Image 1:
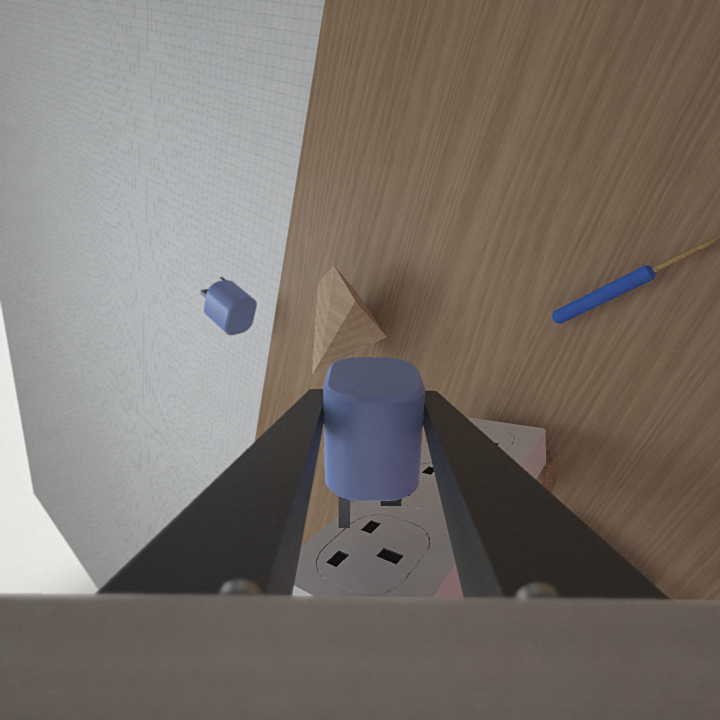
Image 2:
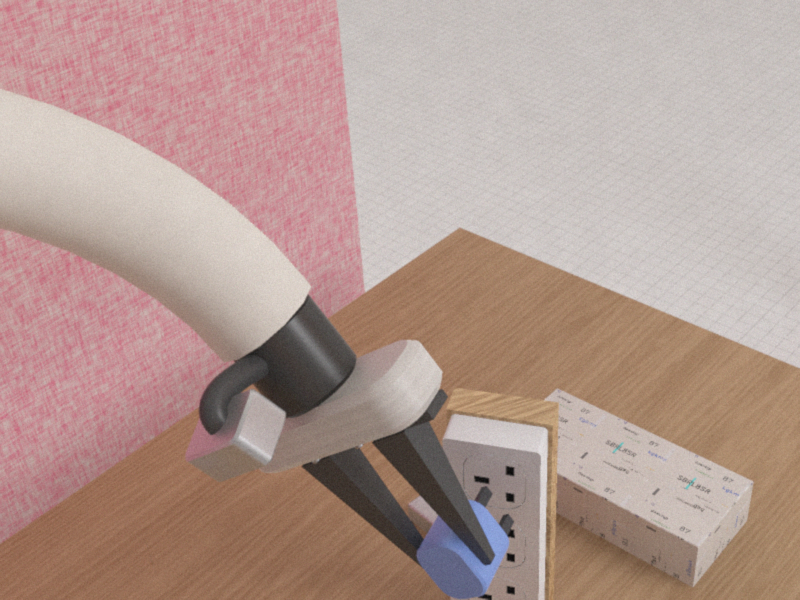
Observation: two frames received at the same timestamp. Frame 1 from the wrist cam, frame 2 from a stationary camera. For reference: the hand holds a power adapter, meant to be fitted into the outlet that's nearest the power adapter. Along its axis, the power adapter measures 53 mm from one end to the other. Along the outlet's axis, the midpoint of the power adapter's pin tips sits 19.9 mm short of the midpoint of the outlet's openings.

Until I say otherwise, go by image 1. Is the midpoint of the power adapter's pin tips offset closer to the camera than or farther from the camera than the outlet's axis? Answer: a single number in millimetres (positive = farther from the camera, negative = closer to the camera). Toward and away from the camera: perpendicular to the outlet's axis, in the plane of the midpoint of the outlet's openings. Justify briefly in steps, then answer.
Image 1: tip at (371, 503), outlet at (374, 549)
Image 2: tip at (486, 507), outlet at (494, 481)
Let g be the gap along the axis, d the offset away from image 1's camera, and s the offset to the right in image 1
s ≈ 1.0 mm
In image 1 it looks 16.0 mm out along the axis: 0.79 g + 0.61 d = 16.0
In image 2 it looks -0.2 mm across the axis (right is positive): 0.8 d - 0.6 s = -0.2
Solving: g = 19.9 mm, d = 0.5 mm
Final answer: 0.5
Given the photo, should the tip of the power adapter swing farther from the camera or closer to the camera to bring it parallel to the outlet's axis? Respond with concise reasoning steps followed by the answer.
Tip at (371, 503)
50 mm back along its center line: (373, 381)
If it were straight, that would be at (356, 378)
The difference has a component of 3.7 px closer to the camera
At about 0.78 px/mm, that's 3.7 / 0.78 = 4.7 mm
Its rear end leans asin(4.7 / 50) = 5° that way, so its tip points farther from the camera
Final answer: closer
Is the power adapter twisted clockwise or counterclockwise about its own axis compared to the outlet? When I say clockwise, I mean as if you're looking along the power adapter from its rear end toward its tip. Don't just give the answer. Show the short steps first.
Across its tip, its midline runs from (341, 503) to (400, 503)
Matched to the outlet, that would run from (347, 492) to (396, 515)
So it's rolled about 36° counterclockwise
Final answer: counterclockwise
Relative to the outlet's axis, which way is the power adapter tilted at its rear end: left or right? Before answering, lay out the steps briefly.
Tip at (371, 503)
50 mm back along its center line: (373, 381)
If it were straight, that would be at (356, 378)
The difference has a component of 16.8 px right
At about 2.84 px/mm, that's 16.8 / 2.84 = 5.9 mm
Its rear end leans asin(5.9 / 50) = 7° that way, so its tip points left
Final answer: right
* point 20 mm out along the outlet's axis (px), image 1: (368, 504)
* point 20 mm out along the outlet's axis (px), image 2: (486, 506)
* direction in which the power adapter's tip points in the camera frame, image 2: [0.42, -0.56, 0.71]
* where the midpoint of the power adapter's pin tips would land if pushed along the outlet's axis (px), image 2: (493, 482)
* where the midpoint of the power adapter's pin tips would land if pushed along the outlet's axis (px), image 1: (376, 548)
